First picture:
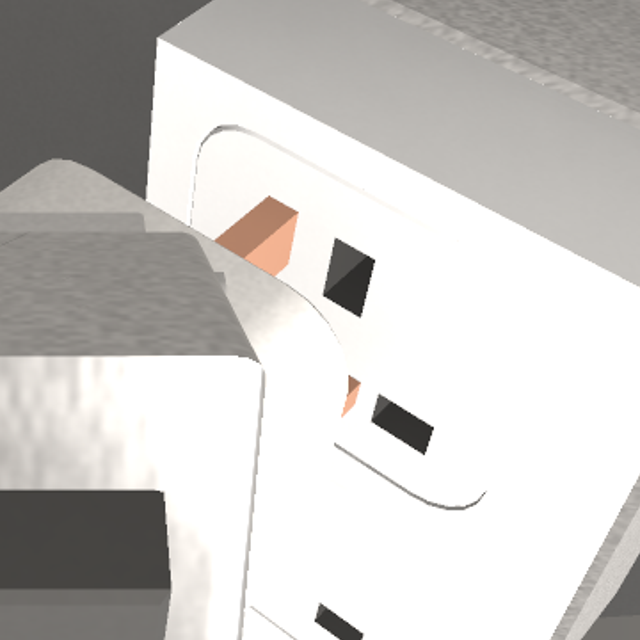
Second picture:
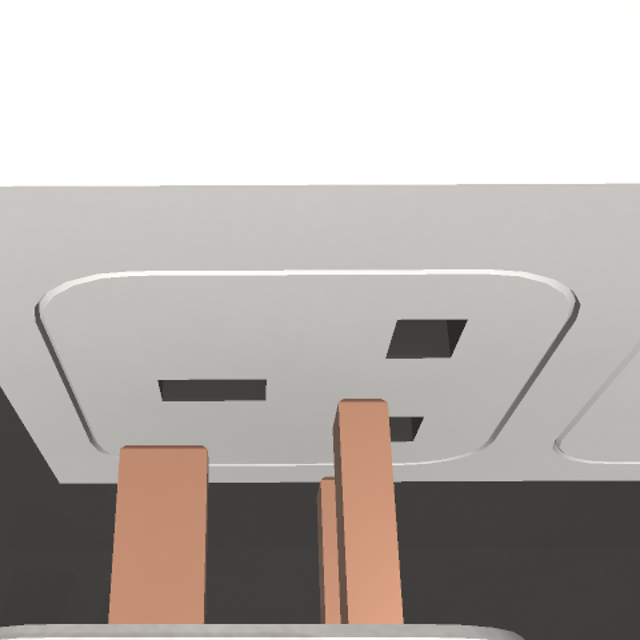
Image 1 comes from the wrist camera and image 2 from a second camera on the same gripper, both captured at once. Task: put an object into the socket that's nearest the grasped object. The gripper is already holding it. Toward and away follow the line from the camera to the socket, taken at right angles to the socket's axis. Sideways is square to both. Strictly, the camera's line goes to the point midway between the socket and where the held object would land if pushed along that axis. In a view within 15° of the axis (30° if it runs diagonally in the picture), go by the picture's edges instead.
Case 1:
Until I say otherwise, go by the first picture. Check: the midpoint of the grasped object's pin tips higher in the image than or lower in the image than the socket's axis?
higher
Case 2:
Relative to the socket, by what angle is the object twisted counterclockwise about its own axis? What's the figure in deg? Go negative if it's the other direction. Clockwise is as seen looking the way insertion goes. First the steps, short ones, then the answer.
Across its tip, its midline runs from (177, 219) to (375, 336)
Matched to the socket, that would run from (177, 220) to (375, 336)
So it's rolled about 0°
=> 0
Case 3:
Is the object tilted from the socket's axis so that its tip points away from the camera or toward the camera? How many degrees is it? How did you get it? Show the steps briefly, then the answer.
If it were straight, the object would be seen about 51° from end-on
It's seen about 51° from end-on
Its tail end leans 51 - 51 = 0°
=> 0°
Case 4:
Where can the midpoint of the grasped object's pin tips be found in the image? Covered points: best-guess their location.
(272, 275)
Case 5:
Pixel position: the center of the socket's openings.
(337, 323)
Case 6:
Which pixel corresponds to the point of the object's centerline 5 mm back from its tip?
(246, 298)
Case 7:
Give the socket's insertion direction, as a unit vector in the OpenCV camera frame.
[0.69, -0.54, 0.48]
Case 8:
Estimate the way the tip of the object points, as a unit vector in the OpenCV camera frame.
[0.68, -0.55, 0.49]
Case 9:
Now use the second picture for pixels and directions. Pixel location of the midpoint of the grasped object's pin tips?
(245, 450)
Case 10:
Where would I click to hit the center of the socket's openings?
(298, 390)
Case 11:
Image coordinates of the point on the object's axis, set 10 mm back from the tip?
(245, 560)
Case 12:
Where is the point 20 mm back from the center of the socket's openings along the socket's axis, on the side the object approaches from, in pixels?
(305, 631)
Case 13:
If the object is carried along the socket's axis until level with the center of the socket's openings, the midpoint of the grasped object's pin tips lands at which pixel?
(245, 420)
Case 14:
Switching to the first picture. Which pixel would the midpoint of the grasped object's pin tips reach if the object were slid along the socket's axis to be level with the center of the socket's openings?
(287, 262)
